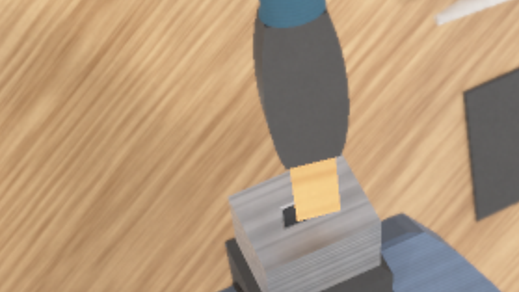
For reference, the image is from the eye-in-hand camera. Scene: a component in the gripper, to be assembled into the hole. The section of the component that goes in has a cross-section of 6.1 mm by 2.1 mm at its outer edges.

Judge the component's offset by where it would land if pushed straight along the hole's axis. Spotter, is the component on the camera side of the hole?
Yes

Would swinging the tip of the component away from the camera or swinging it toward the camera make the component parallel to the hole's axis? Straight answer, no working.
Away

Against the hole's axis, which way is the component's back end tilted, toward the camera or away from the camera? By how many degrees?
Away, 7.7 degrees

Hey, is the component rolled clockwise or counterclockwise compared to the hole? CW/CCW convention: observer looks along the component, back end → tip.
Clockwise

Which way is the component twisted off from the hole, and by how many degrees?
Clockwise, 10.2°

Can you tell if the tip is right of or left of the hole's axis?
Right

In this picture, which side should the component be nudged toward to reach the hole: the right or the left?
It should be nudged toward the left.

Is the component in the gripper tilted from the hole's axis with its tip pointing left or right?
Right

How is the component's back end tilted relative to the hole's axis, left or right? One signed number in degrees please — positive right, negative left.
-2.0

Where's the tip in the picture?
(316, 210)

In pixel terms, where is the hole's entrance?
(303, 209)

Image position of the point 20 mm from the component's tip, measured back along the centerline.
(305, 115)

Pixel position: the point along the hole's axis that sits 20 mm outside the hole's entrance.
(297, 134)

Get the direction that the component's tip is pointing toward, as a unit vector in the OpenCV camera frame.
[0.14, 0.63, 0.76]

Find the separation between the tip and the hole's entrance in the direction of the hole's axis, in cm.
0.45 cm

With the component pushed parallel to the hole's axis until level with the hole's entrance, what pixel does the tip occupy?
(317, 225)

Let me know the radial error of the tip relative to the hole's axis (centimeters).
0.33 cm
